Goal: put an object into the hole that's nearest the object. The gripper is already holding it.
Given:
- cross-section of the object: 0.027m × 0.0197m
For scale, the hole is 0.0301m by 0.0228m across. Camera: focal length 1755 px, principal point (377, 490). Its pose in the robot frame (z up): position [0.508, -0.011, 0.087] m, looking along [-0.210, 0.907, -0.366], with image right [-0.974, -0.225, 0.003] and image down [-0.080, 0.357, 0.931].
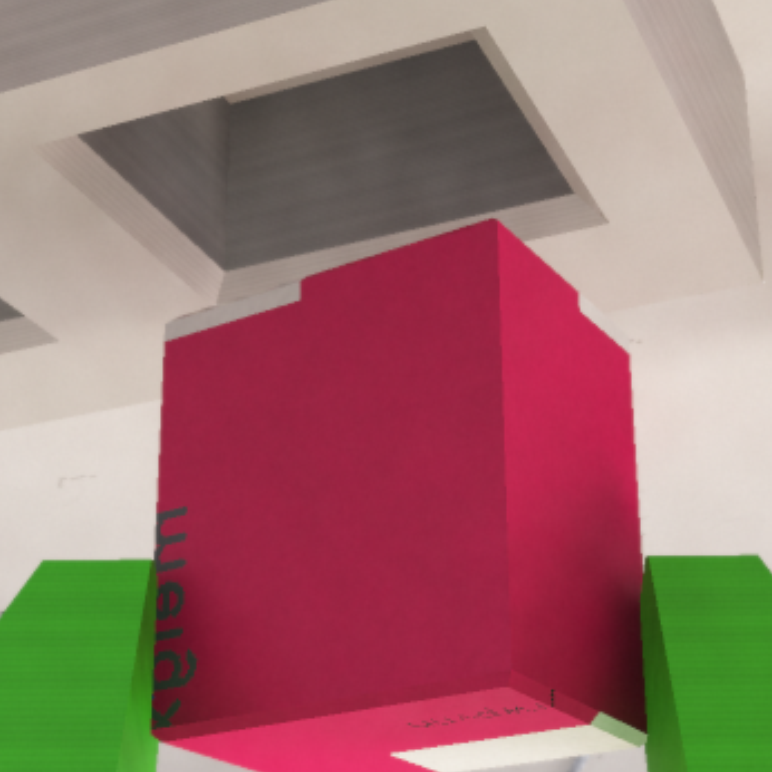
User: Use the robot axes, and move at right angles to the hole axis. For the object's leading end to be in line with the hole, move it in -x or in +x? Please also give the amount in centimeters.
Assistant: +x, 0.5 cm
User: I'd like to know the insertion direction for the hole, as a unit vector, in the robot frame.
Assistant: [0.00, 0.00, -1.00]
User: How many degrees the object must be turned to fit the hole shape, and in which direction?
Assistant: 8.6° clockwise
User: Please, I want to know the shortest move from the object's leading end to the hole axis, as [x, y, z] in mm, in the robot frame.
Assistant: [5.2, -0.8, 0.0]
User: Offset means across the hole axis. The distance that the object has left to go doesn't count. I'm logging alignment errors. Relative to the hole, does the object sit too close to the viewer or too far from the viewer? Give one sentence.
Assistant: It sits too far from the viewer.
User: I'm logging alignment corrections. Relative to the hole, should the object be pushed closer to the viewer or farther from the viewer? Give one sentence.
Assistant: It should be pushed closer to the viewer.
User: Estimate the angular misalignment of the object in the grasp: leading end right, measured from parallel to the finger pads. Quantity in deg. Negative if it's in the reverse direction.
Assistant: 0.0
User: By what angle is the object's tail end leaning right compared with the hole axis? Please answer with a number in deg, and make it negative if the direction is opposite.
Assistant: 0.0
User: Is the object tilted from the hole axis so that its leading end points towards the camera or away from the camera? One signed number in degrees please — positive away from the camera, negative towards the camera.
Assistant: 0.0
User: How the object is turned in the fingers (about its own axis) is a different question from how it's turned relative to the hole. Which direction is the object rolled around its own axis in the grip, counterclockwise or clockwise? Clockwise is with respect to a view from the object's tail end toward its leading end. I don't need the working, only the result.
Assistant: Counterclockwise
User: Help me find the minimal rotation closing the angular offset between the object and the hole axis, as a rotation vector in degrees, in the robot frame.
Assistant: [0, 0, 0]
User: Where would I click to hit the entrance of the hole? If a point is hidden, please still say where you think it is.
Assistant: (331, 186)
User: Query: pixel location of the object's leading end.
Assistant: (398, 321)
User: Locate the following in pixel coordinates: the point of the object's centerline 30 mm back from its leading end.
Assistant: (401, 729)
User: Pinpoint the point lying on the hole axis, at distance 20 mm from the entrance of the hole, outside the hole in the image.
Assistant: (328, 438)
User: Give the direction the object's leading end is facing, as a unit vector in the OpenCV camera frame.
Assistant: [0.00, -0.93, 0.37]
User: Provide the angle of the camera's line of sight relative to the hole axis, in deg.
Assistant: 58.7°
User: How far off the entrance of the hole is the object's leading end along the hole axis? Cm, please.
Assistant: 1.0 cm
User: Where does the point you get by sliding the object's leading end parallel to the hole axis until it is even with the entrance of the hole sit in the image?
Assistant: (397, 200)
